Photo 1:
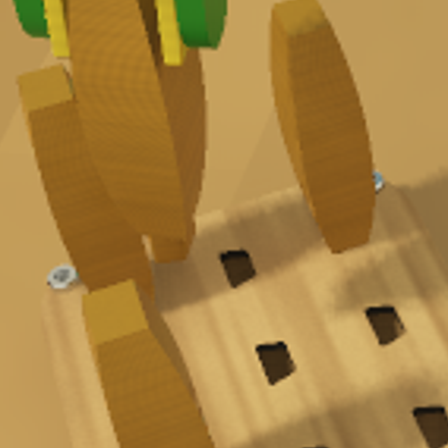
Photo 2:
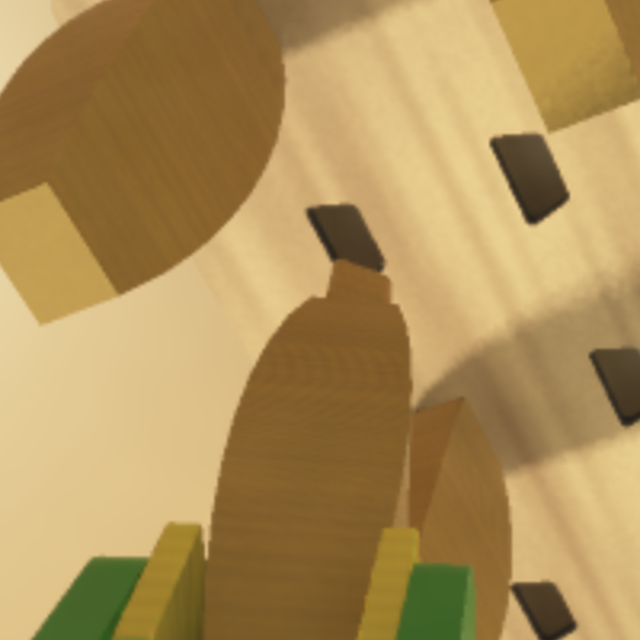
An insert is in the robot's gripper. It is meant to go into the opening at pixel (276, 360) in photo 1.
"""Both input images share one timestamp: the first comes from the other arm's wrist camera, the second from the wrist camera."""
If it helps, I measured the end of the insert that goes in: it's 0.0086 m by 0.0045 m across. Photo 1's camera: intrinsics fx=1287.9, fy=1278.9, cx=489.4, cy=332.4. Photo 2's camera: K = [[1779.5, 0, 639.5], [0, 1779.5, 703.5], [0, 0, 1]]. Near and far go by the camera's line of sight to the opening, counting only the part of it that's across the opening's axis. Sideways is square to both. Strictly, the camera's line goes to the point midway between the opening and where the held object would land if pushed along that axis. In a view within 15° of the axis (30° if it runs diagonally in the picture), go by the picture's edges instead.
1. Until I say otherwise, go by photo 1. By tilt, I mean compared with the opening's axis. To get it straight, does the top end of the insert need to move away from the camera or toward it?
Away
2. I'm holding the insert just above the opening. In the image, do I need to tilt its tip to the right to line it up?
Yes
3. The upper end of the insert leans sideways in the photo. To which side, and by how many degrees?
Right, 4.0°
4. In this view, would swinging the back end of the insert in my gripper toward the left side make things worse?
No
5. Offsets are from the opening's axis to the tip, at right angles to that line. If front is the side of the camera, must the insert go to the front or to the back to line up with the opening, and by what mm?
To the front, 4 mm.
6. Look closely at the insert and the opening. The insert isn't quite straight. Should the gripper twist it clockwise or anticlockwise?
anticlockwise
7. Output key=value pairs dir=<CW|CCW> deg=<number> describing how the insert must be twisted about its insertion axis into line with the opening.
dir=CCW deg=28.9
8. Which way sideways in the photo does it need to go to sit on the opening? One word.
right
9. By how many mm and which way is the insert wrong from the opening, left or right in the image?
9 mm left
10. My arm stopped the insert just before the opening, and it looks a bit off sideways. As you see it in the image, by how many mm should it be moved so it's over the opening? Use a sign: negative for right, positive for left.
-9 mm
